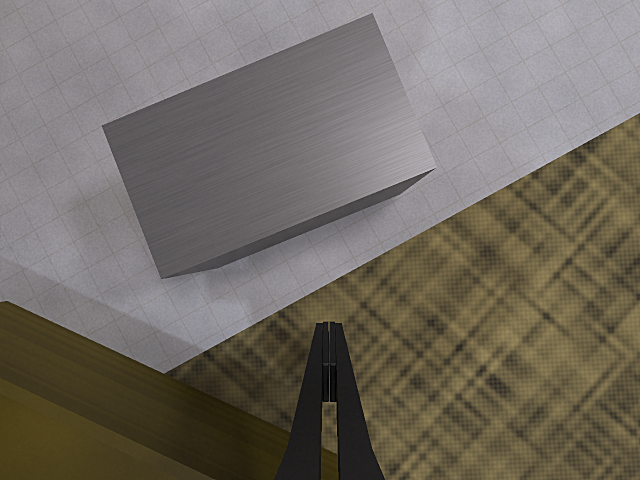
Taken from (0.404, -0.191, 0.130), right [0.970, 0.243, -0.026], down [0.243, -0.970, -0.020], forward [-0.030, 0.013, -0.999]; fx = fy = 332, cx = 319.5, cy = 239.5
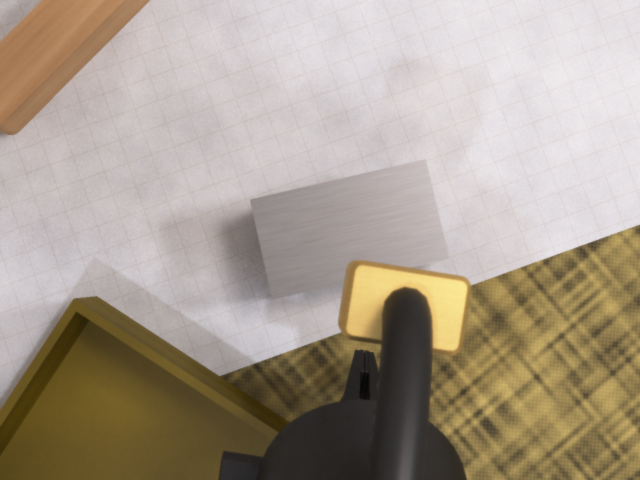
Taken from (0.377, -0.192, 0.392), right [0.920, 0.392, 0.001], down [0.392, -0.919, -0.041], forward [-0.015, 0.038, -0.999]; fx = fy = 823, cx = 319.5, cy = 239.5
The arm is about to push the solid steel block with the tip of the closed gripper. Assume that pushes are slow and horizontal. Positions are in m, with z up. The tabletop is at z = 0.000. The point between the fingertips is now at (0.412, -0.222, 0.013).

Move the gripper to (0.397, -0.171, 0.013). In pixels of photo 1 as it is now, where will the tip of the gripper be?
(324, 188)

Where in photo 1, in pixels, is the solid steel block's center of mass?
(279, 166)

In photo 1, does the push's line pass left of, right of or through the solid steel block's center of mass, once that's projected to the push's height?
Right of it

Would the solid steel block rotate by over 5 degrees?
Yes.

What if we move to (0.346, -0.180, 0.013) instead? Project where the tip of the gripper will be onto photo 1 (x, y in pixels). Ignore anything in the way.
(179, 177)
